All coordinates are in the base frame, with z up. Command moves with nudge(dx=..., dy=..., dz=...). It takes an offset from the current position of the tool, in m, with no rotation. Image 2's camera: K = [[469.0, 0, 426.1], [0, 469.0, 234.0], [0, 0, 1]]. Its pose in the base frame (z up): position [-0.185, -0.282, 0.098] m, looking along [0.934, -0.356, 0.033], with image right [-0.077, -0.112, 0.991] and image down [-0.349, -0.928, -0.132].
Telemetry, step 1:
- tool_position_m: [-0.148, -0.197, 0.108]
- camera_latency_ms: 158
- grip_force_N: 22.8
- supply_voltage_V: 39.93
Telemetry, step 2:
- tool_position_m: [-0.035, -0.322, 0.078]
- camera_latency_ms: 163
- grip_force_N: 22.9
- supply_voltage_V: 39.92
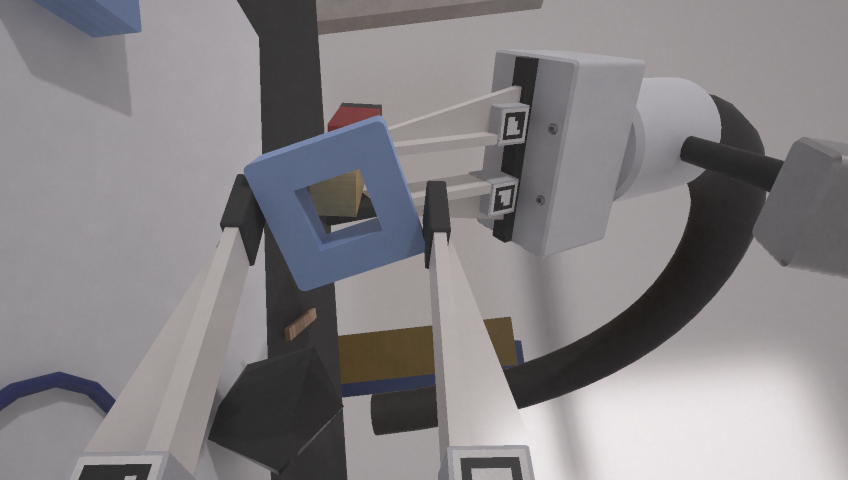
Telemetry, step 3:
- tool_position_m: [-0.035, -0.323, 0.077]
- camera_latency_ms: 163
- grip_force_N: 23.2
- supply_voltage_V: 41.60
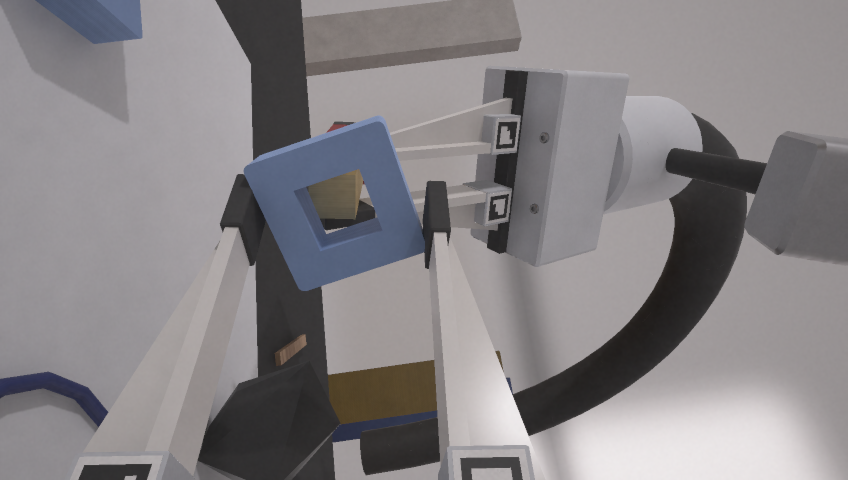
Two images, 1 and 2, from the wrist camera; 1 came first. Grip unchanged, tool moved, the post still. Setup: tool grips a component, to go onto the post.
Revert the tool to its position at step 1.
nudge(dx=-0.113, dy=0.126, dz=0.031)
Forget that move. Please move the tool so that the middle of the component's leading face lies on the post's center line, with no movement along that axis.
nudge(dx=0.000, dy=-0.001, dz=-0.005)
